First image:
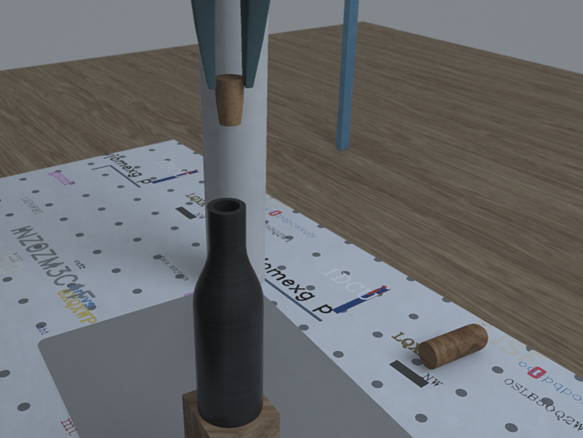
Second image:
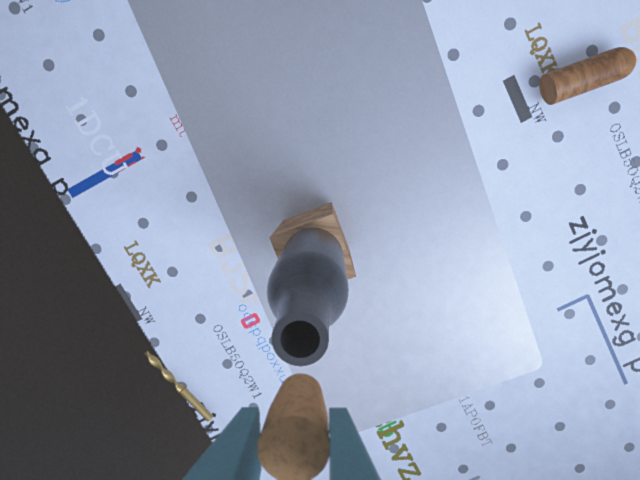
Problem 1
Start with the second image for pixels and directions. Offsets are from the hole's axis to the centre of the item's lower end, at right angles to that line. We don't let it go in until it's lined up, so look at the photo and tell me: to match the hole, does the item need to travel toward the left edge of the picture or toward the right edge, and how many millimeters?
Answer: Toward the left edge, 2.4 mm

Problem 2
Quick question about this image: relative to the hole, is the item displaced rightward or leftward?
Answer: It's displaced rightward.

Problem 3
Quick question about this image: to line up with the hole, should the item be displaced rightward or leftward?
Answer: It should be displaced leftward.

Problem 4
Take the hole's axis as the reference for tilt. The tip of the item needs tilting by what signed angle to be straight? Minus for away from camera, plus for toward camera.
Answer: +2.6°

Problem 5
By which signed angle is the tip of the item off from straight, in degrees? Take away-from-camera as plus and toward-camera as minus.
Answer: +2.6°

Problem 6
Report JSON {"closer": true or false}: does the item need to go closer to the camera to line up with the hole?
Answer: {"closer": false}

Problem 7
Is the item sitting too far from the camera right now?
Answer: No
